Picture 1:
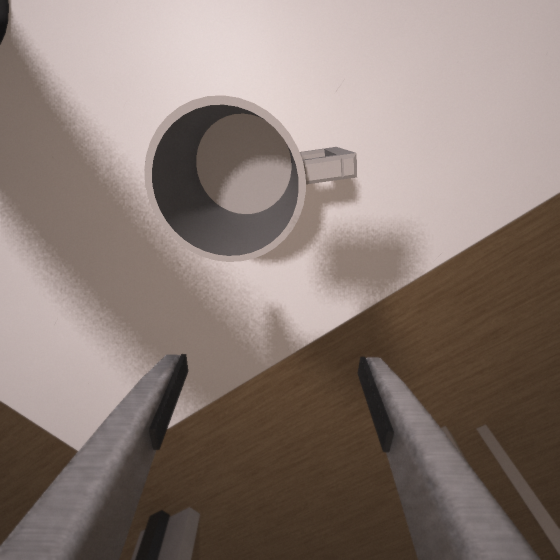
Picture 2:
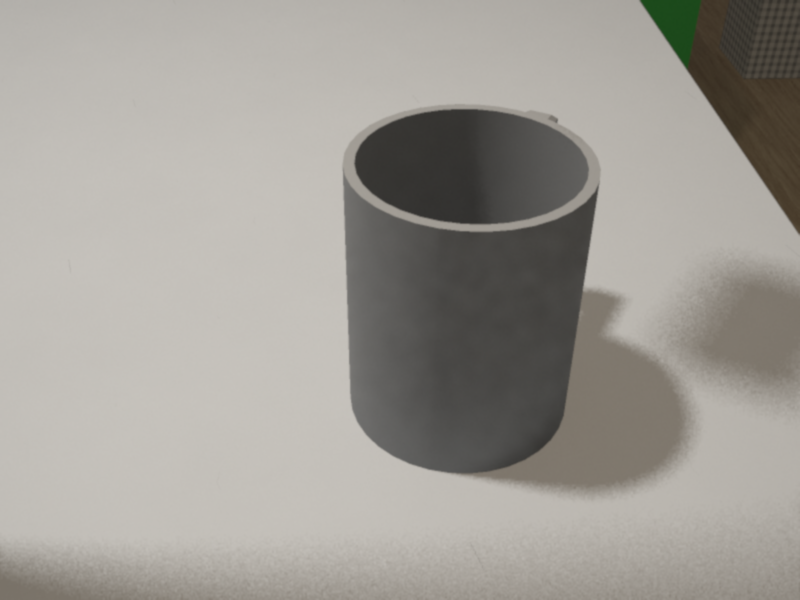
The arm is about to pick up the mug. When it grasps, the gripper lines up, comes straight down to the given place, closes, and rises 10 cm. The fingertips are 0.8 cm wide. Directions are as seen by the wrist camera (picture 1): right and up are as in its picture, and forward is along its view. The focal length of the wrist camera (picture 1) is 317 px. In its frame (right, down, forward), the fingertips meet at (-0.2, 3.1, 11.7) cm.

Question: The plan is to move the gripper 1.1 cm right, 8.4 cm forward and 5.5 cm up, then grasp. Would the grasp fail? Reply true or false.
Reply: true

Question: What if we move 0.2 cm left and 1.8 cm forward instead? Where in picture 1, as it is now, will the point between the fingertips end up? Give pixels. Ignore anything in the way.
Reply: (268, 352)

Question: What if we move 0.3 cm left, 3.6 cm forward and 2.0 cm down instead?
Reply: (268, 384)
